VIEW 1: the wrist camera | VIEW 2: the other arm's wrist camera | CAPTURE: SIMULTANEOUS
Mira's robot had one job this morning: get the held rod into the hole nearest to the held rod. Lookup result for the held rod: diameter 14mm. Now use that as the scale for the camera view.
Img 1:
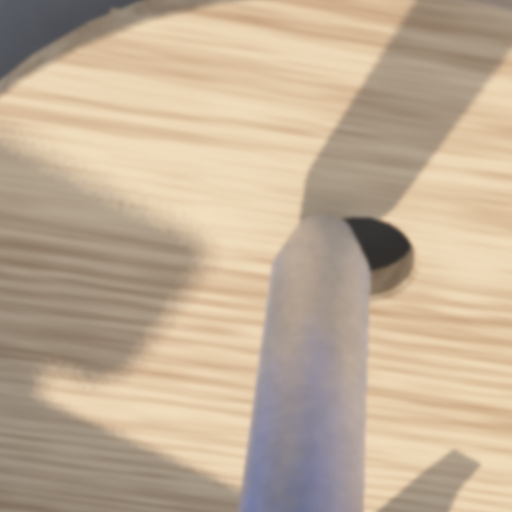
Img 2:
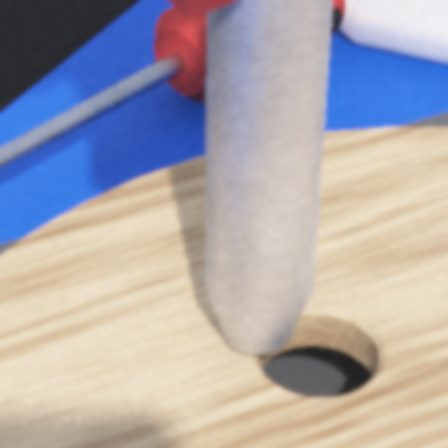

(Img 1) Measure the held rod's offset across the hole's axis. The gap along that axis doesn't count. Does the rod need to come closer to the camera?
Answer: No.
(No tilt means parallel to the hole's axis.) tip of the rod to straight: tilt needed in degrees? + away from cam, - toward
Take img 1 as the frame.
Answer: -2.0°
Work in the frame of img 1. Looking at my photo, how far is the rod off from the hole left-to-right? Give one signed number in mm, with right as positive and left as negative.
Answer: -6.1 mm
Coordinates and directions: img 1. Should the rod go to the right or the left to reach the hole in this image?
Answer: The right
